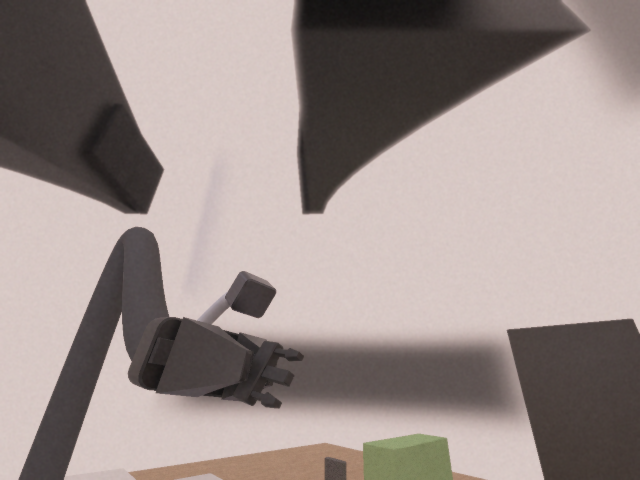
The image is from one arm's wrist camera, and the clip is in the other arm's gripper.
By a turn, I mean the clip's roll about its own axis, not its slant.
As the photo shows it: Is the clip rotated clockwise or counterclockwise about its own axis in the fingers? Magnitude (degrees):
Clockwise, 20.0 degrees
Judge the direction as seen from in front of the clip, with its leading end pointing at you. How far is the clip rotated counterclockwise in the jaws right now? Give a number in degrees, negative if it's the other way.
-20.0
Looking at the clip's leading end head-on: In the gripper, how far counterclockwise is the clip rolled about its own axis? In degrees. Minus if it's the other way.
-20.0
